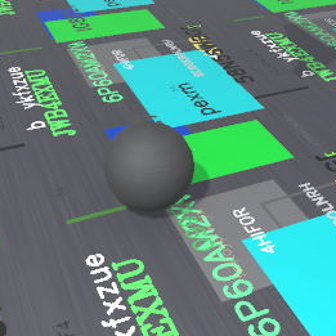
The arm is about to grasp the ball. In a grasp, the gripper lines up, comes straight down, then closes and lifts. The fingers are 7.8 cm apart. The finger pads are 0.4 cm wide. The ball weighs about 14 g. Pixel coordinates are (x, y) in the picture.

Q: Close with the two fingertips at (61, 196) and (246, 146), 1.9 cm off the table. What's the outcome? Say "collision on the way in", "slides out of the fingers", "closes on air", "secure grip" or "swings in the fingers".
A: secure grip
